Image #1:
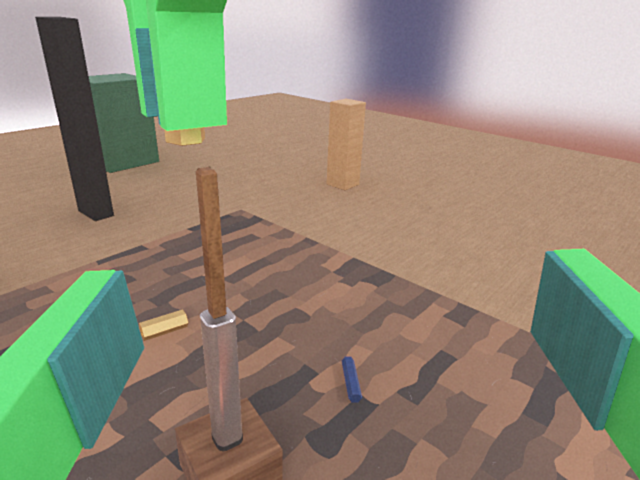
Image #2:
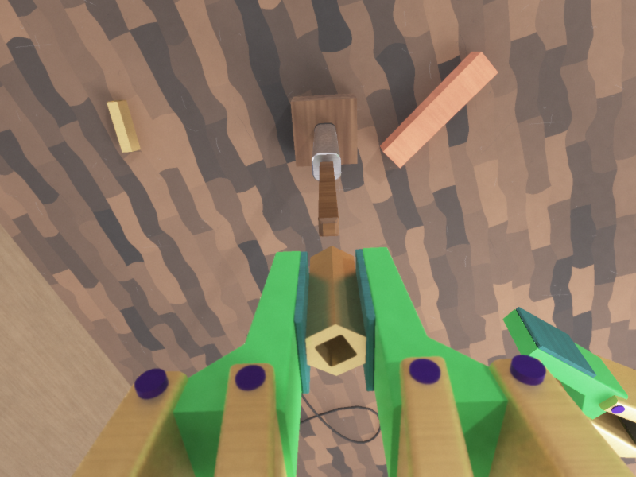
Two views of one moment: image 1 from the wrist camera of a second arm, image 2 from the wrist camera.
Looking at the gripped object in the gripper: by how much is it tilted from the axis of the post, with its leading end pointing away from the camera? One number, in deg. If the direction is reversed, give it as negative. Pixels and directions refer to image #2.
0

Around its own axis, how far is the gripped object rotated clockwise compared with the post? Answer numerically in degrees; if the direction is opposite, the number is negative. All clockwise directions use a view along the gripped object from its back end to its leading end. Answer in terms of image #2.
-29

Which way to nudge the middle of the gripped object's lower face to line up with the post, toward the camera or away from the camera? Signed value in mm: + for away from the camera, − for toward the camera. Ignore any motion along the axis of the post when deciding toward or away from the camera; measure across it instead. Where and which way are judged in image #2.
-7

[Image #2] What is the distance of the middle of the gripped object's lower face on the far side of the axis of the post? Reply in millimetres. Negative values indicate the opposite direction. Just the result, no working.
+7

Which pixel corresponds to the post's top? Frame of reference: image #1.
(206, 168)

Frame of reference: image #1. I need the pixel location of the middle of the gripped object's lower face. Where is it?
(186, 140)

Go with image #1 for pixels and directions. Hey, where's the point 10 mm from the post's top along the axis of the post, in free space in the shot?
(203, 142)

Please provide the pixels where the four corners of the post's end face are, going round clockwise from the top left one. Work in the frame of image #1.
(196, 167), (209, 165), (215, 169), (201, 171)

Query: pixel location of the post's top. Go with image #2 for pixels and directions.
(328, 229)

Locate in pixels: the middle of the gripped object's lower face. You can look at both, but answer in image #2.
(332, 266)

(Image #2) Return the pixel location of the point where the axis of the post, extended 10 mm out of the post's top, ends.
(329, 244)

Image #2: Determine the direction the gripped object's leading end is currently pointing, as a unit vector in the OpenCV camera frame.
[0.00, -0.46, 0.89]

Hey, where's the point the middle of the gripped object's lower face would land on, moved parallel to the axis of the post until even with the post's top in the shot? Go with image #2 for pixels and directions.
(331, 247)

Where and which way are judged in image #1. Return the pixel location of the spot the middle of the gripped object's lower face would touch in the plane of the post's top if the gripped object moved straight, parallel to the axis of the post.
(189, 171)

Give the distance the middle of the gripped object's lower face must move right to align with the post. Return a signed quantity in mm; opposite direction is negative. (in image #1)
+6

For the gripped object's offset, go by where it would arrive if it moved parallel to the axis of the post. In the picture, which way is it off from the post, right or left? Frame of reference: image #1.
left
